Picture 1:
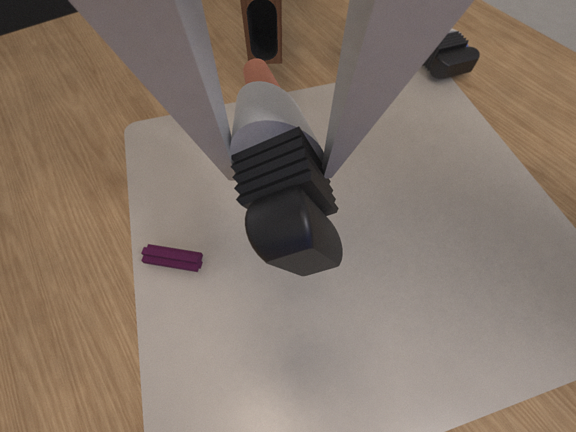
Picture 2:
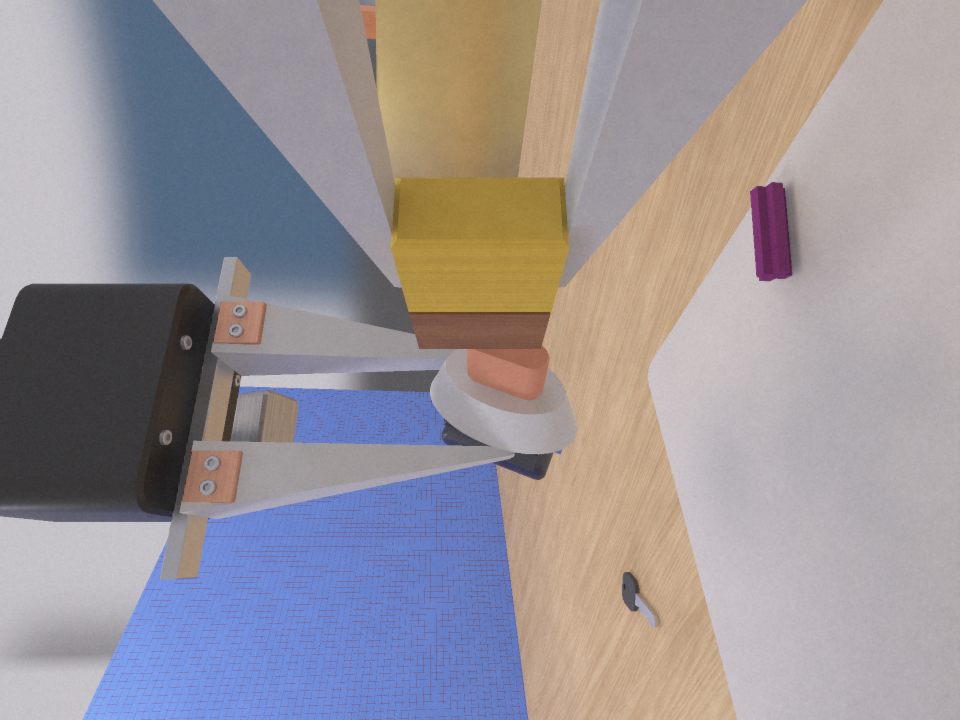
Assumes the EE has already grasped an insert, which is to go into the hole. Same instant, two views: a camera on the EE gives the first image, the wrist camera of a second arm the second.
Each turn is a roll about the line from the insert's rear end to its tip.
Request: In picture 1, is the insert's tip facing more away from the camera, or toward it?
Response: Away
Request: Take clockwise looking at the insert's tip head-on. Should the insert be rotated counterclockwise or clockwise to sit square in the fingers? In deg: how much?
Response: Counterclockwise, 22°
